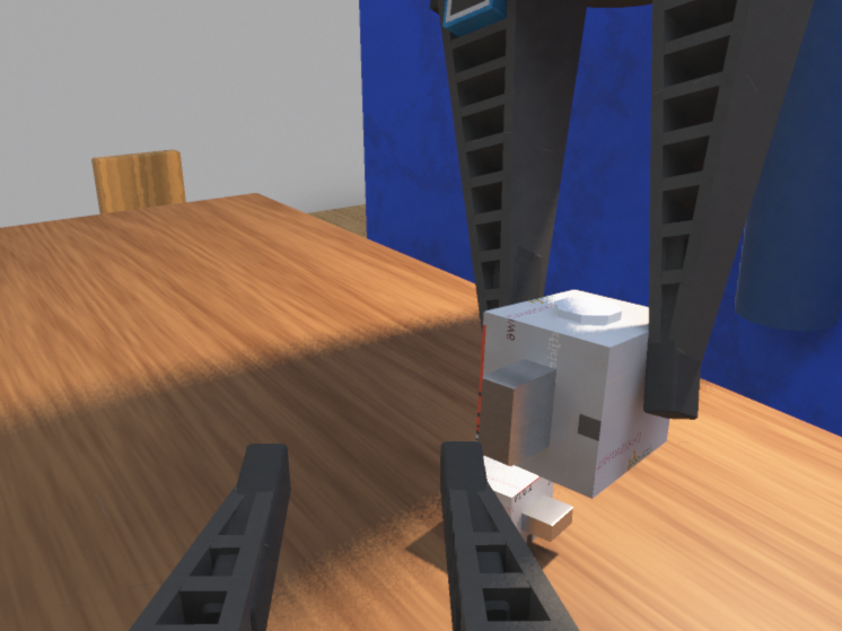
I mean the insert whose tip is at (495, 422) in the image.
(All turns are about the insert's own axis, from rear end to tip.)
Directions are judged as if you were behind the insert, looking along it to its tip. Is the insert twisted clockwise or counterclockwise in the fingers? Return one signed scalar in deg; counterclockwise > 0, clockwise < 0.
17

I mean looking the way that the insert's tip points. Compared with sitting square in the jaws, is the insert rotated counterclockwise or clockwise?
counterclockwise

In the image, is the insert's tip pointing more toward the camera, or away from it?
toward

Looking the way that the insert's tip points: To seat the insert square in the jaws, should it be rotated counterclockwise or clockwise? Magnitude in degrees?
17 deg clockwise
